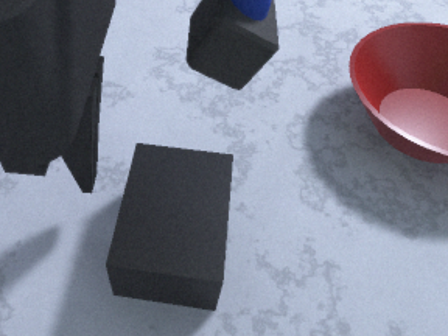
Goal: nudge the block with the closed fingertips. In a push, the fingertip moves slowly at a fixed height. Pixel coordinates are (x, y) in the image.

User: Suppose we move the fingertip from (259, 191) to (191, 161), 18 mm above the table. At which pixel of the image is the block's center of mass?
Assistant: (174, 223)

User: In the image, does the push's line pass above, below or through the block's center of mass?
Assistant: Above it

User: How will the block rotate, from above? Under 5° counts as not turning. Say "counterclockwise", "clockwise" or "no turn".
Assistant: counterclockwise
